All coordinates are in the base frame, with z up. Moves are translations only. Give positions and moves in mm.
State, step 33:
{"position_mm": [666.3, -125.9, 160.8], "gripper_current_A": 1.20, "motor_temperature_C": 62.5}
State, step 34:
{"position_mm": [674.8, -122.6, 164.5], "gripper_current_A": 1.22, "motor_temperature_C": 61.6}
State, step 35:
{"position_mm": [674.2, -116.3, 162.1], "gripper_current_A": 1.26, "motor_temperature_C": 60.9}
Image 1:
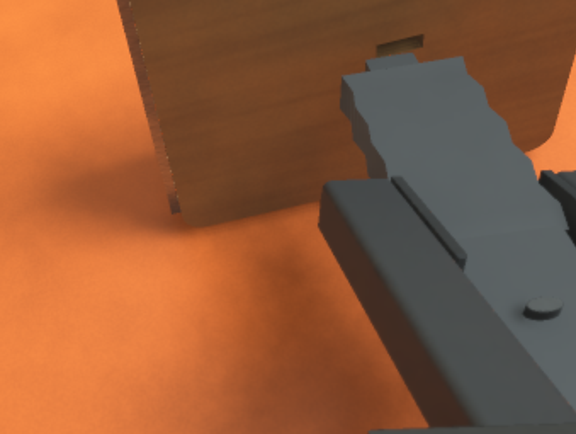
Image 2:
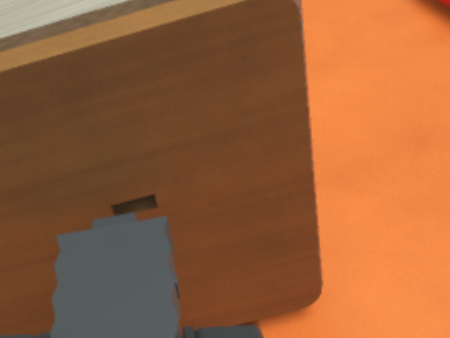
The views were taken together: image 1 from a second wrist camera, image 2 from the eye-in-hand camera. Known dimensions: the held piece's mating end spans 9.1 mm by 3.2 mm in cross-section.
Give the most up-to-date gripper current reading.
1.26 A

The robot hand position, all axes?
[674.2, -116.3, 162.1]

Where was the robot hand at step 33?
[666.3, -125.9, 160.8]

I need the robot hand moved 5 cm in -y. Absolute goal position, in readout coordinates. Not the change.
[674.2, -166.3, 162.1]
